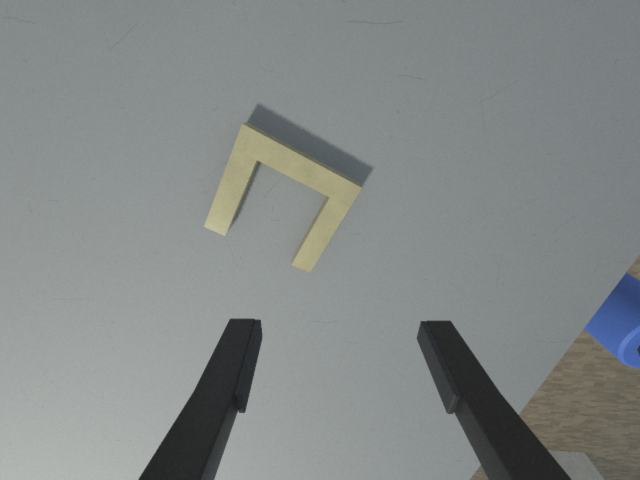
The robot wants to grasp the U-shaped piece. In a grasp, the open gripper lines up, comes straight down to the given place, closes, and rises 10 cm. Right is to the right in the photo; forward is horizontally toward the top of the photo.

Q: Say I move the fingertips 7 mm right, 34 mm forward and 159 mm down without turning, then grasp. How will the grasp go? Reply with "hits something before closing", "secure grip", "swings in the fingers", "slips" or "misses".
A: hits something before closing

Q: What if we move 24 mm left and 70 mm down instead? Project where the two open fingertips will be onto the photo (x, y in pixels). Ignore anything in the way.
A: (242, 241) and (341, 242)

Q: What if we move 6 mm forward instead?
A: (260, 316) and (420, 317)
